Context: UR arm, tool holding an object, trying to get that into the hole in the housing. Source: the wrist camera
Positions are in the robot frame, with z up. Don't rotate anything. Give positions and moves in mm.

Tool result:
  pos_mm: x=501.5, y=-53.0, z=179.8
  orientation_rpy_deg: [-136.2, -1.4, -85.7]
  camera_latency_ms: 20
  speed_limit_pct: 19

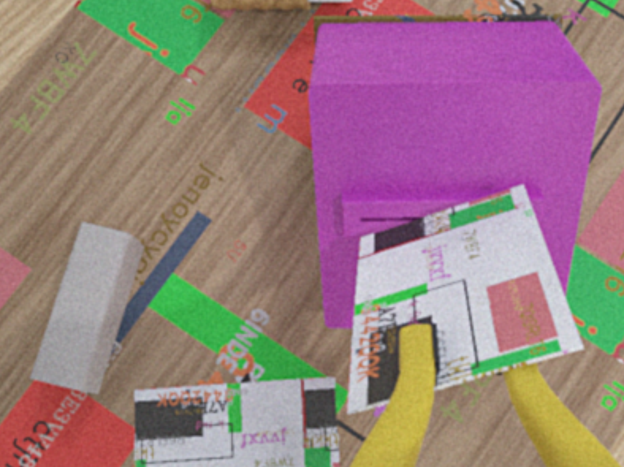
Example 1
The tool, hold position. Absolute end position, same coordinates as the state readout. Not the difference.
x=501.5, y=-53.0, z=179.8
